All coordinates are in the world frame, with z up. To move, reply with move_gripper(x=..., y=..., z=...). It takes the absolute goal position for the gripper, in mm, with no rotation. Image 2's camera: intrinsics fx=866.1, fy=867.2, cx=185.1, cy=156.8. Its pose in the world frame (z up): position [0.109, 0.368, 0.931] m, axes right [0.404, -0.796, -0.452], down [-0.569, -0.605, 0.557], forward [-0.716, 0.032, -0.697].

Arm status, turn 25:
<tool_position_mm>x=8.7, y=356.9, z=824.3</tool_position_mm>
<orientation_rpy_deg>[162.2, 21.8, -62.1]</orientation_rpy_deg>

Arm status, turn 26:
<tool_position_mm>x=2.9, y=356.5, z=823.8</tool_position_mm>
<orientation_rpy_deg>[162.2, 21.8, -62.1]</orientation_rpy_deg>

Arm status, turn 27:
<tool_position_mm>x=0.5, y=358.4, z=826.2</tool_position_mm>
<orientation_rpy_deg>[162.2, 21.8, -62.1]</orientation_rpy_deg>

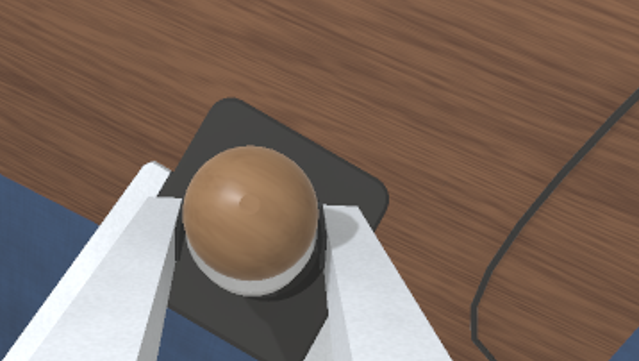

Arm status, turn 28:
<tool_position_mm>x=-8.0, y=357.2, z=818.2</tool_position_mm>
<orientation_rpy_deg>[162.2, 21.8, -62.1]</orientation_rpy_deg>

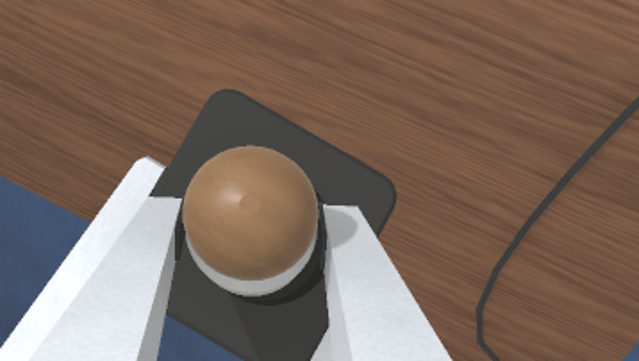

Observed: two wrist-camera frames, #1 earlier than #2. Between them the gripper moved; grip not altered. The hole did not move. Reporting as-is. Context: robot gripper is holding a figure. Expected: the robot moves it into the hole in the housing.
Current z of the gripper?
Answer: 818.2
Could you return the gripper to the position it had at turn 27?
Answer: move_gripper(x=0.5, y=358.4, z=826.2)
